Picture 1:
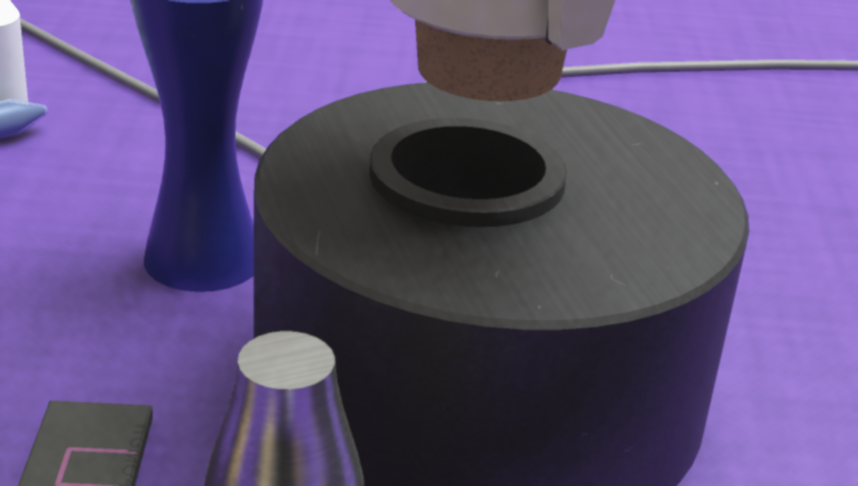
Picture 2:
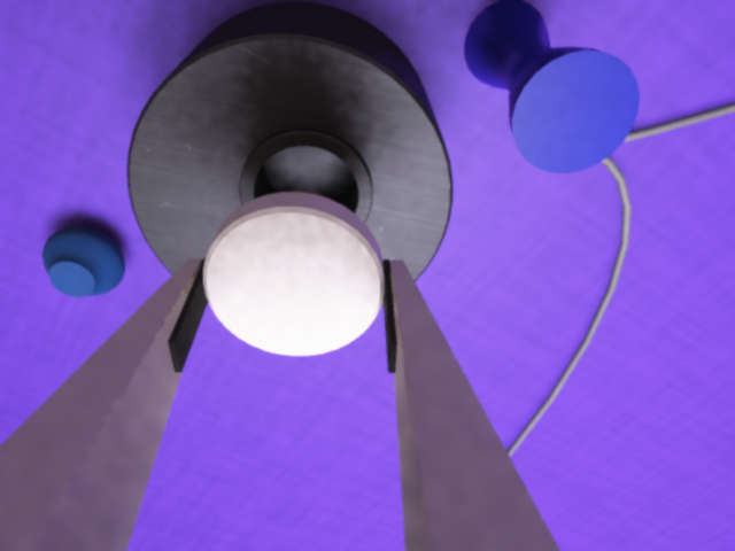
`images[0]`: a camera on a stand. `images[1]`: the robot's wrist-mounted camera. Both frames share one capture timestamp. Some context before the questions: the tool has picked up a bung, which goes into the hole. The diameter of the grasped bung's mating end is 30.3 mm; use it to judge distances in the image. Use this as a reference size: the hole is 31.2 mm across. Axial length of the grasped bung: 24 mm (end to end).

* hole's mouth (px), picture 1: (468,160)
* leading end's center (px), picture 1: (489,69)
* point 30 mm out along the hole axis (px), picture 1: (482,20)
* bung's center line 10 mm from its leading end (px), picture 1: (493,20)
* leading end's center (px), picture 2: (302,238)
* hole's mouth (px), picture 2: (306,196)
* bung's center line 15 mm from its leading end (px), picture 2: (297,268)
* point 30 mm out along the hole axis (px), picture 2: (298,250)
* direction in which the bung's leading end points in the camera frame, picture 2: [-0.01, -0.55, 0.84]
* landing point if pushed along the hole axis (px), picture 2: (306,204)
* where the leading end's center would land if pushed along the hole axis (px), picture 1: (480,158)

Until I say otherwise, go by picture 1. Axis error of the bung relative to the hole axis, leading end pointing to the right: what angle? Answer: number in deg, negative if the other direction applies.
1

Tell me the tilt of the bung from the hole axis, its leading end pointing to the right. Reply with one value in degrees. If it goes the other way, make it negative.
1

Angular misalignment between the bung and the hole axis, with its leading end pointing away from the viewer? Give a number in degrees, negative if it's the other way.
1

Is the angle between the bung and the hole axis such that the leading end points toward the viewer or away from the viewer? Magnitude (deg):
away, 1 degree

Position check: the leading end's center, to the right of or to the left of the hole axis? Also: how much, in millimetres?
right, 2.3 mm

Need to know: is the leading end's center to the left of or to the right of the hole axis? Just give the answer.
right

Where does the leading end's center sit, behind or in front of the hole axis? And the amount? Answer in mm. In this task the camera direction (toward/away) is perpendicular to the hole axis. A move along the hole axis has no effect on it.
behind, 1.6 mm

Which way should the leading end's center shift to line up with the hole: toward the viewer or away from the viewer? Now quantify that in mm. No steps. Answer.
toward, 1.6 mm

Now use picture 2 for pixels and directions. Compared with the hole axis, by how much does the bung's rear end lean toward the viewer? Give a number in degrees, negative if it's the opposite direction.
1
